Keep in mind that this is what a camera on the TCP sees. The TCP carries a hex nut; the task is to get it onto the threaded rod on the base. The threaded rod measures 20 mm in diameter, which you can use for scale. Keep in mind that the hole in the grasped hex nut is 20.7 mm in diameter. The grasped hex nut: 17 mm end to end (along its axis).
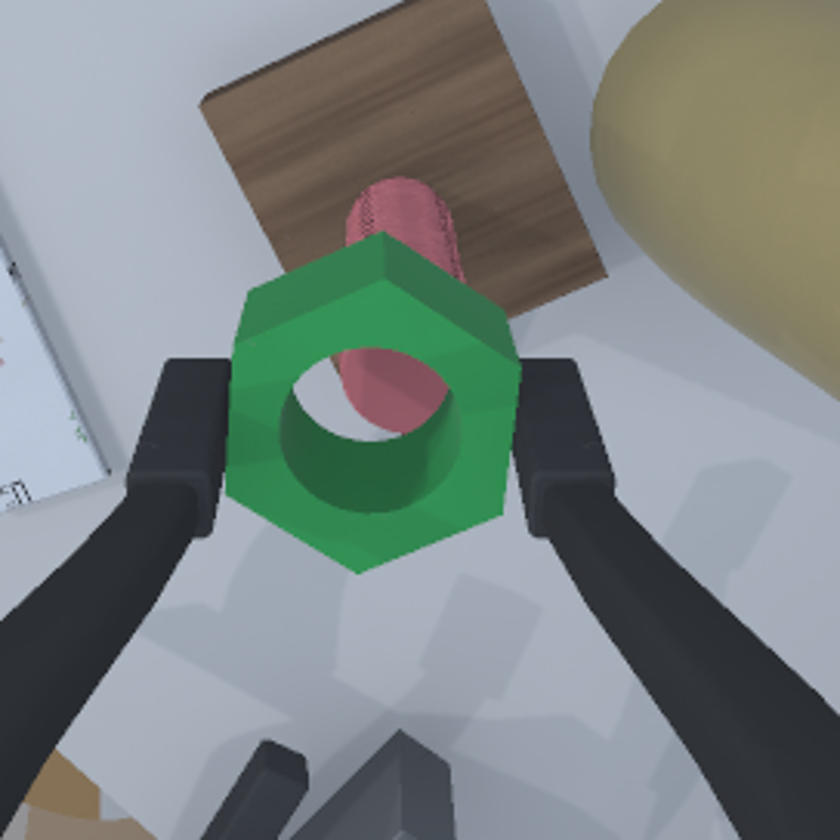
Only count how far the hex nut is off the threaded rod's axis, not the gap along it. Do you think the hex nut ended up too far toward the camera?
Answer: Yes
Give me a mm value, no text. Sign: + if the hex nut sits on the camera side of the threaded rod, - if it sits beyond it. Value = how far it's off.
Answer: 5.6
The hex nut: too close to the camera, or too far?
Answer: Too close
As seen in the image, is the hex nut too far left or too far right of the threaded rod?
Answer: Too far left
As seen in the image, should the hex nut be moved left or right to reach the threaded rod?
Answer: Right
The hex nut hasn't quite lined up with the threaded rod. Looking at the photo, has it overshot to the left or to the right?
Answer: It has overshot to the left.
